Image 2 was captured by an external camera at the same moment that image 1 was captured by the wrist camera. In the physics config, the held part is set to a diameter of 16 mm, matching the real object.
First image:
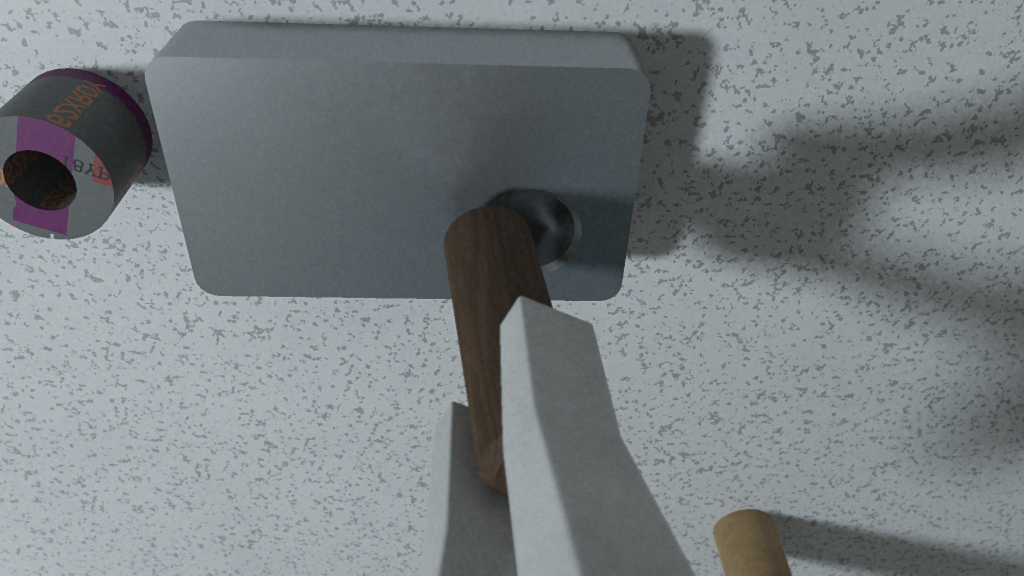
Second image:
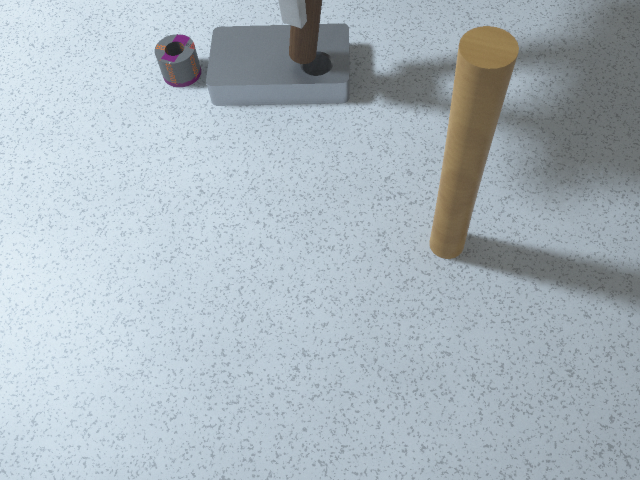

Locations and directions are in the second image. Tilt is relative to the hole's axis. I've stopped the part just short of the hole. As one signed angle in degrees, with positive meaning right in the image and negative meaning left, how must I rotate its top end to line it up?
-7°

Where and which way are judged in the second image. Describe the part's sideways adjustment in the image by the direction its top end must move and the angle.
Left, 7°

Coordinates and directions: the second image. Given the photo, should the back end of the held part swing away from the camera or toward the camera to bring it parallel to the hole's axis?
away

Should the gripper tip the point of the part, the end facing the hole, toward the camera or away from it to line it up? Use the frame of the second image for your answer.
Toward the camera

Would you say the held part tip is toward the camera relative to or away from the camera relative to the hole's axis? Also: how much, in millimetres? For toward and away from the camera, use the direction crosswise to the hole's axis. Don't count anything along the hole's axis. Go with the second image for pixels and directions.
away, 3.0 mm

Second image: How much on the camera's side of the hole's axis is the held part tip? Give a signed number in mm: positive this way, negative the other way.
-3.0
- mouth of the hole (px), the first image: [529, 234]
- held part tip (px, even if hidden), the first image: [486, 236]
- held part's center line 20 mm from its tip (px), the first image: [502, 308]
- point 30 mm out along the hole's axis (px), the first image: [537, 337]
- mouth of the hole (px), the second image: [316, 63]
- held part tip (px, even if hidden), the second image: [302, 55]
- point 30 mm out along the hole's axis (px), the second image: [313, 24]
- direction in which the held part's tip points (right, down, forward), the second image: [-0.08, 0.45, 0.89]
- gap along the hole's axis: 4.2 mm
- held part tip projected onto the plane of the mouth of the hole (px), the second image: [302, 61]
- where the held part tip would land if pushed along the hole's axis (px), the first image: [486, 223]

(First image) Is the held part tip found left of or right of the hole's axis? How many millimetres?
left, 8.1 mm
